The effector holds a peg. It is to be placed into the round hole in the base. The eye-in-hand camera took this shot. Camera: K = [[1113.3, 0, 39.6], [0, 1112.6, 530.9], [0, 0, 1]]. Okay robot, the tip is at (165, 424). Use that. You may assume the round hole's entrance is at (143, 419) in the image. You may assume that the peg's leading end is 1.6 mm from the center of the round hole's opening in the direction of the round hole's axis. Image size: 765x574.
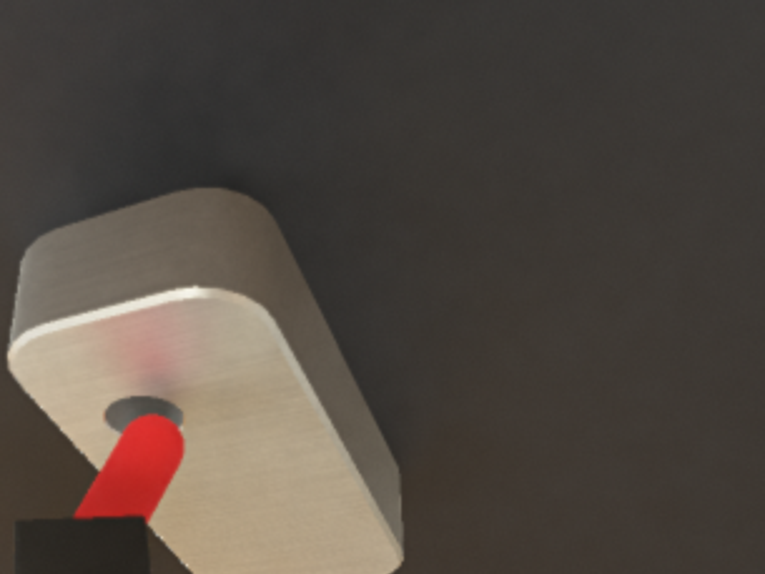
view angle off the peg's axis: 57 degrees
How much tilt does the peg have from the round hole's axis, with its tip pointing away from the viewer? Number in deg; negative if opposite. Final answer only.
+2
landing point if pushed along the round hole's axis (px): (166, 410)
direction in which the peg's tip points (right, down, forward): [0.46, -0.78, 0.43]
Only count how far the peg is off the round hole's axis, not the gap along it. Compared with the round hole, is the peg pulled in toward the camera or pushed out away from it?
Pulled in
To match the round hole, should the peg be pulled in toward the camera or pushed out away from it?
Pushed out
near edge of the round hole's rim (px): (145, 397)
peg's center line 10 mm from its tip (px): (120, 502)
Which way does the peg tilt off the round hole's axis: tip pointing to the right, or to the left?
right
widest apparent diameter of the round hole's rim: 78 px
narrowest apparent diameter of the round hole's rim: 43 px
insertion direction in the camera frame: [0.11, -0.88, 0.46]
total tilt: 22 degrees
